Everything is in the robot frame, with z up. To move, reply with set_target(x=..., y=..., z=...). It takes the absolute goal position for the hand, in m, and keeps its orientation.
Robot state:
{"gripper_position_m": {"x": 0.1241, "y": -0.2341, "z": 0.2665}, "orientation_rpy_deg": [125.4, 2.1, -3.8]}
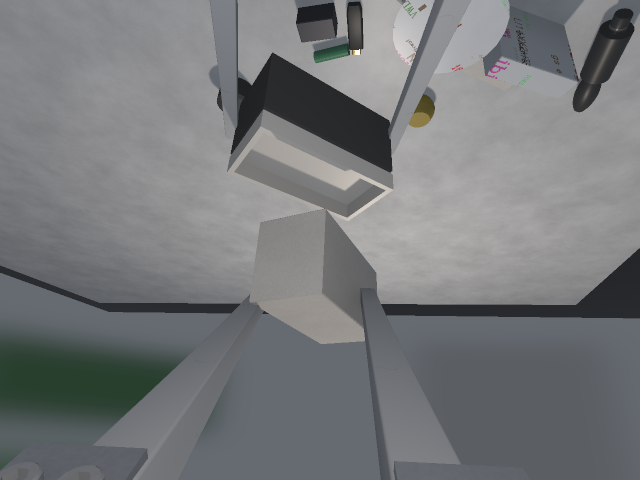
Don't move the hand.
set_target(x=0.1241, y=-0.2341, z=0.2665)

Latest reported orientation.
[125.4, 2.1, -3.8]
